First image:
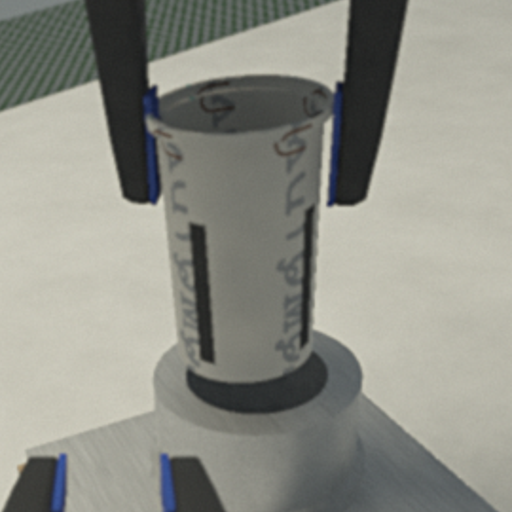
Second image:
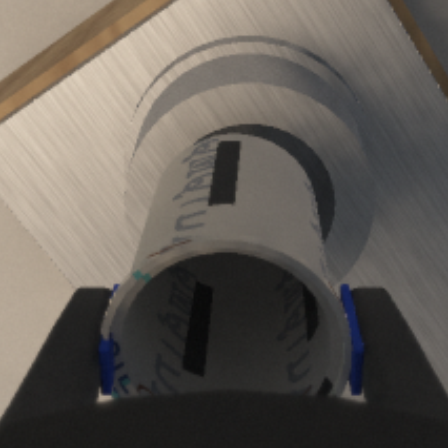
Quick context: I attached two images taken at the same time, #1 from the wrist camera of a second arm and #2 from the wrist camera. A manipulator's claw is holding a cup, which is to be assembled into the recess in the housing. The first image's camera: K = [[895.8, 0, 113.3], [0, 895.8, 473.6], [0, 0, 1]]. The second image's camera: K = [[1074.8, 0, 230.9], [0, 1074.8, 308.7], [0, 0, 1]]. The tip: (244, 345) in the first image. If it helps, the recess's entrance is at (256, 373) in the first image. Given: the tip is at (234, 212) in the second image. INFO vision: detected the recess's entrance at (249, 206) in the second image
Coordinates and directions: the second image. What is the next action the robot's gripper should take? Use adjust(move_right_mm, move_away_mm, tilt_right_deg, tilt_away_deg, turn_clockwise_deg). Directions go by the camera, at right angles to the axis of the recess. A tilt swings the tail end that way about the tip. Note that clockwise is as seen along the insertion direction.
adjust(2.5, 1.3, 1, 0, 0)
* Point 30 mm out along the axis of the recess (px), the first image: (257, 237)
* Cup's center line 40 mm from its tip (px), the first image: (240, 150)
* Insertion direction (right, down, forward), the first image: [0.09, 0.77, 0.63]
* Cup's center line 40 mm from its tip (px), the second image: (227, 325)
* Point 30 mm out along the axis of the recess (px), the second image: (250, 281)
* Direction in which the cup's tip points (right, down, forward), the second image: [0.03, -0.45, 0.89]
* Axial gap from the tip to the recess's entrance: 5.9 mm
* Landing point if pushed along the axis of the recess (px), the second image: (234, 199)
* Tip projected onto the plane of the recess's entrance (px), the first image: (244, 369)
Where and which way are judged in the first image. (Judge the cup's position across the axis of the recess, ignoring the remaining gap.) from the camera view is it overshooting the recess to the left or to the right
to the left
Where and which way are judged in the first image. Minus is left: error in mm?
-2.4 mm
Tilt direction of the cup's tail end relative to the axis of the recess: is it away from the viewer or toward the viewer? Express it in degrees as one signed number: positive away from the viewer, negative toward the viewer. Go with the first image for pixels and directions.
0
